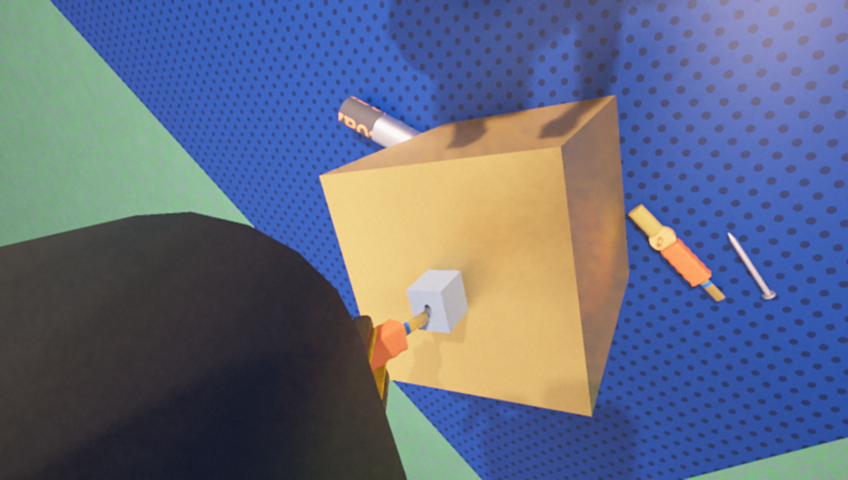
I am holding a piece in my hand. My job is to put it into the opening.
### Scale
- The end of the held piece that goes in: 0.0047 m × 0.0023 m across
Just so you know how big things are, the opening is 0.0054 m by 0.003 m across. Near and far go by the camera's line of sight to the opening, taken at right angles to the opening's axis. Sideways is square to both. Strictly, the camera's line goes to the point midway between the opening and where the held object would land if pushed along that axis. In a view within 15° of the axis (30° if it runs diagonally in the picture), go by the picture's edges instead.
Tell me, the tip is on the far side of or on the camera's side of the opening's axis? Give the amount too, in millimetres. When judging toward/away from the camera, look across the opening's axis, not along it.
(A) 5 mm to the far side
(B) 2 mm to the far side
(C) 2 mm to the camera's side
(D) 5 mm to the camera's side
B

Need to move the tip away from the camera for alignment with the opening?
no

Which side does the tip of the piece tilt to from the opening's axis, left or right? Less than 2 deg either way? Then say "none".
right

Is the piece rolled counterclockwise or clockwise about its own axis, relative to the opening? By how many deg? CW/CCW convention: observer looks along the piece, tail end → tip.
0.0 deg
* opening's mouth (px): (428, 311)
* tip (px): (426, 316)
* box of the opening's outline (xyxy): [424, 304, 432, 318]
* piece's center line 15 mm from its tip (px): (395, 335)
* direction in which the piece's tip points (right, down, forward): [0.68, -0.31, 0.67]
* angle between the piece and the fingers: 42.7 deg

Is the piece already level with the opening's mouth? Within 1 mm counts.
yes
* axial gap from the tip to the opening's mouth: 0 mm
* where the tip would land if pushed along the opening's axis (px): (426, 315)
